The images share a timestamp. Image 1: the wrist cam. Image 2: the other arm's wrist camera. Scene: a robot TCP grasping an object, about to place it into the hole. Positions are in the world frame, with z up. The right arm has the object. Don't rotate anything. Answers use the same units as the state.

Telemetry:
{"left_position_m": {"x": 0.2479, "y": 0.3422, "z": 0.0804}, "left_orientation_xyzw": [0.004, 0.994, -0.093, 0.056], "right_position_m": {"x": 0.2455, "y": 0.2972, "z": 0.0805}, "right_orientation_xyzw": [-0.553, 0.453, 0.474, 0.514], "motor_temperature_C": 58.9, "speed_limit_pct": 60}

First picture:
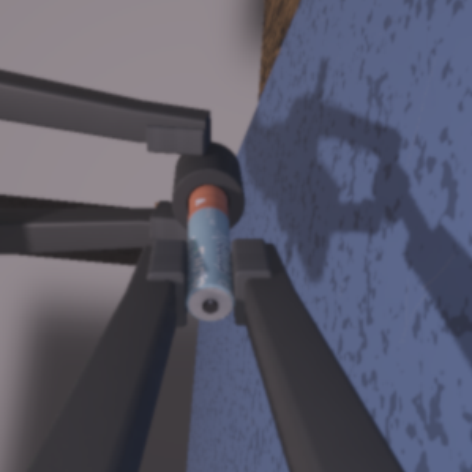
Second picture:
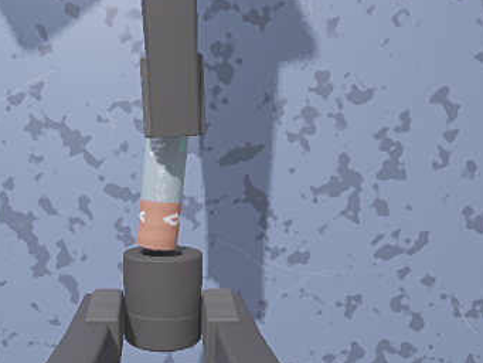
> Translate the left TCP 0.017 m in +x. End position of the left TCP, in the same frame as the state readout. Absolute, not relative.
{"x": 0.2649, "y": 0.3422, "z": 0.0804}
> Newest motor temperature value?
58.9 C
